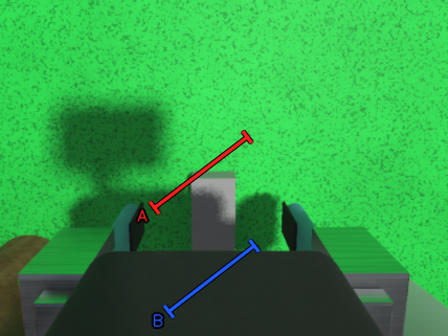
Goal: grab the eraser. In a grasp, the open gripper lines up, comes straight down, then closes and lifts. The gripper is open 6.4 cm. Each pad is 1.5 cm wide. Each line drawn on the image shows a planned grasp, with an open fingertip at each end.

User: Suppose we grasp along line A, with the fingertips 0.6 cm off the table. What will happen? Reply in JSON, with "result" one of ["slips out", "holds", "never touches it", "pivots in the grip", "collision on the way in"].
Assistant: {"result": "slips out"}
